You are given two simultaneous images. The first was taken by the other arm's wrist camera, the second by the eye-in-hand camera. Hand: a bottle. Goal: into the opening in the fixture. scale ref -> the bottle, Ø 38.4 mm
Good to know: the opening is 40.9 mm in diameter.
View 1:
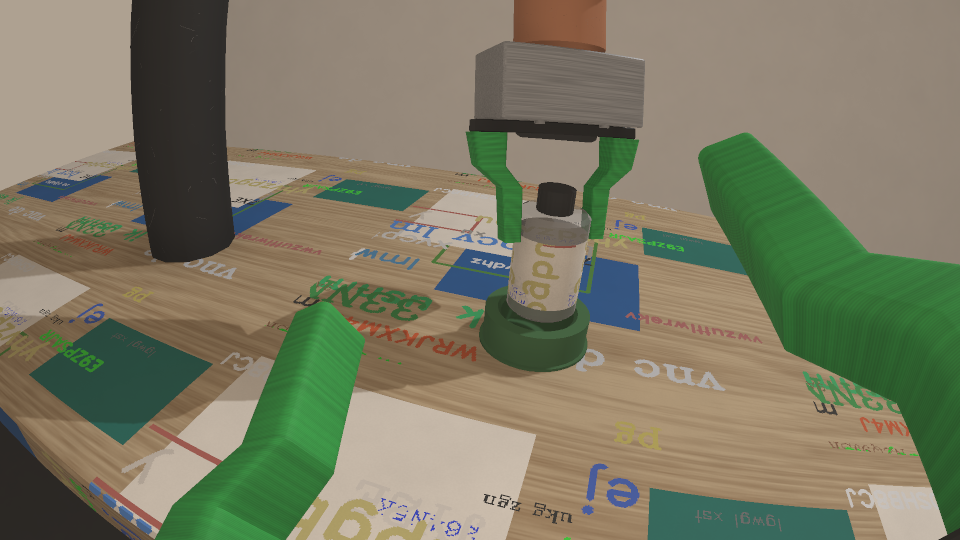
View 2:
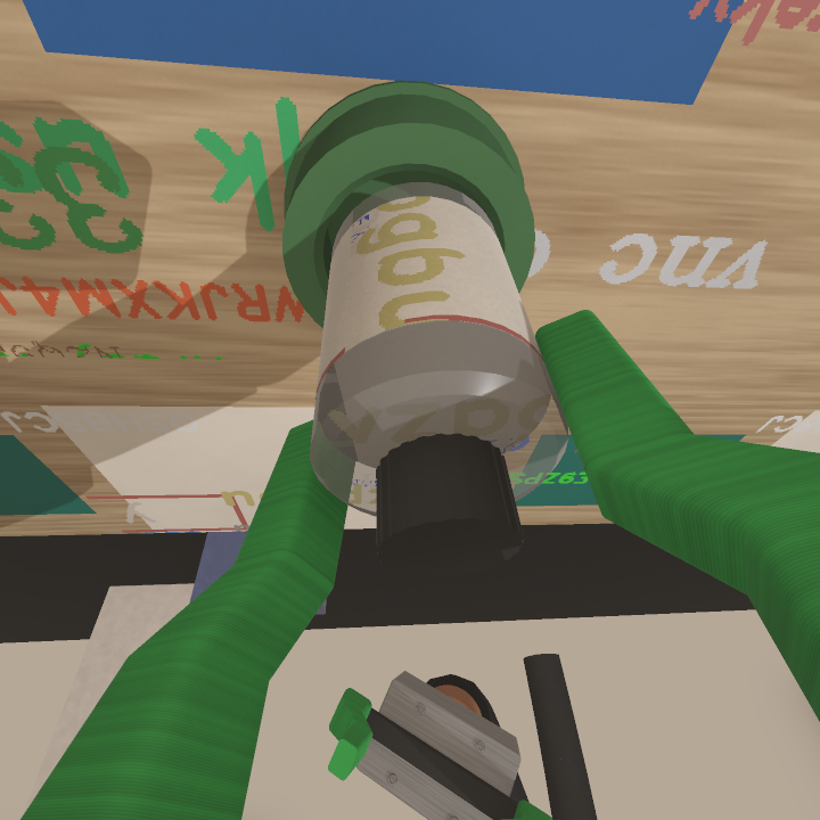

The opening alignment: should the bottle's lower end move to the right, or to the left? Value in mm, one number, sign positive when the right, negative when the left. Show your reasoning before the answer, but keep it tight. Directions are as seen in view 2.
Leading end at (415, 264), opening at (410, 266)
Gap along the axis ≈ 1.5 mm
Pushed straight in, it lands at (414, 261)
Its miss has a component of 5.3 px to the right
Scale that way ≈ 4.23 px/mm
Offset = 5.3 / 4.23 = 1.3 mm
Answer: -1.3
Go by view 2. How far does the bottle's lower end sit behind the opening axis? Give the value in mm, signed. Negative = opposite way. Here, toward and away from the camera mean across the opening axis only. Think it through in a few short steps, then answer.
View 2: leading end at (415, 264), opening at (410, 266)
View 1: leading end at (540, 305), opening at (538, 308)
Let g be the gap along the axis, d the offset away from view 2's camera, and s the offset to the right in view 2
s ≈ 1.2 mm
In view 2 it looks -0.1 mm out along the axis: 0.52 g + 0.85 d - 0.01 s = -0.1
In view 1 it looks 1.8 mm out along the axis: 0.86 g - 0.5 d + 0.05 s = 1.8
Solving: g = 1.4 mm, d = -1.0 mm
Answer: -1.0
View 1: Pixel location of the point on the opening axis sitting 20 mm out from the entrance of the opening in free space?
(542, 276)
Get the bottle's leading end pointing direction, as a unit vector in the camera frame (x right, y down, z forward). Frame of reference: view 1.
[-0.07, 0.89, 0.45]
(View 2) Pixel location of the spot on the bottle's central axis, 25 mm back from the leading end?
(423, 335)
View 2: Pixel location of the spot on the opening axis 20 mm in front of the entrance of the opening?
(415, 319)
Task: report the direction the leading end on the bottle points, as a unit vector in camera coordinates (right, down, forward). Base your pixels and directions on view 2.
[-0.06, -0.77, 0.64]
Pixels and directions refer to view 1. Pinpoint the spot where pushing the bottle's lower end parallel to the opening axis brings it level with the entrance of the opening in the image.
(540, 308)
